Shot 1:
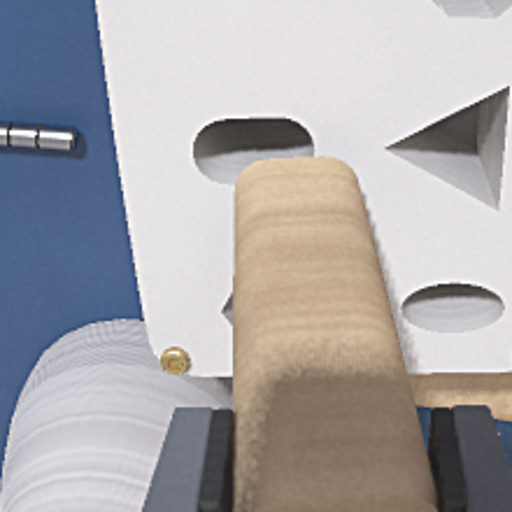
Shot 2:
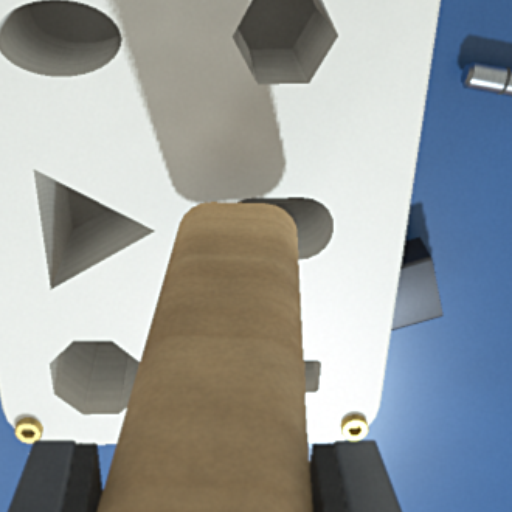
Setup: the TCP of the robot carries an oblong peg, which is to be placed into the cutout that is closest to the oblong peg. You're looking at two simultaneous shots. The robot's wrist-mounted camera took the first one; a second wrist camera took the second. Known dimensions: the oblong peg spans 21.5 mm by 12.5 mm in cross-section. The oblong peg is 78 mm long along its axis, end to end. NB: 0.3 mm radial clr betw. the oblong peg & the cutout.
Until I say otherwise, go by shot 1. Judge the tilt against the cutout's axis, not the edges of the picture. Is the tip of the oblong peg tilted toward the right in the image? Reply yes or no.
no
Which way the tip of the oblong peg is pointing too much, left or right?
It points too much to the left.
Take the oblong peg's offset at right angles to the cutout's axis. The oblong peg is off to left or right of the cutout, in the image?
Right
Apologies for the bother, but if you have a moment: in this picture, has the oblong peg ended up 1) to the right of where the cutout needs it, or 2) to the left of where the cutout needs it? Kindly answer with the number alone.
1
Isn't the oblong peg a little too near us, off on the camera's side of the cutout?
No
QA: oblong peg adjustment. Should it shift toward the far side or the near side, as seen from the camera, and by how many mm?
Near side, 2 mm
